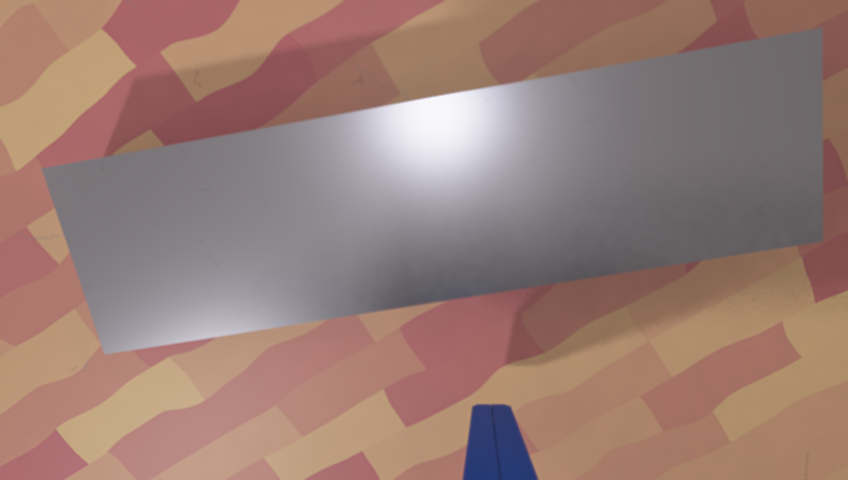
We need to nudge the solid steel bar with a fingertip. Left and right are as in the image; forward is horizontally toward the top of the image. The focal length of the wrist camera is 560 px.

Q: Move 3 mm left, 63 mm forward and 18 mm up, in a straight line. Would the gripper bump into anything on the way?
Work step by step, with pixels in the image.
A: Path of the gripper's tip: [489, 418] to [495, 94]
Height above the table: 14 mm to 32 mm
Nothing is in the way.
Answer: No.
